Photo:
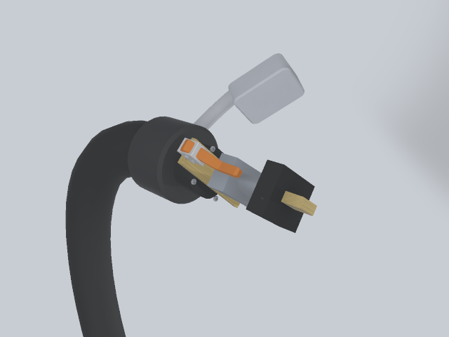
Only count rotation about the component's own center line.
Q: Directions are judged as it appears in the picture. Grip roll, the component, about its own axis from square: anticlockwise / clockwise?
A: Anticlockwise
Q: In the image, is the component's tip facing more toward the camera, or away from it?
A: Toward
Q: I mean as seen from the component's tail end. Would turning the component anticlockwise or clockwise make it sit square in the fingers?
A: Anticlockwise
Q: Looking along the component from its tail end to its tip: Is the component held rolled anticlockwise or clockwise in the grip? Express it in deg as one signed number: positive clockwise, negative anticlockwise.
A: 7.4
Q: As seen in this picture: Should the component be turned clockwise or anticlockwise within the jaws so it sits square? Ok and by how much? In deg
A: 7.4° clockwise
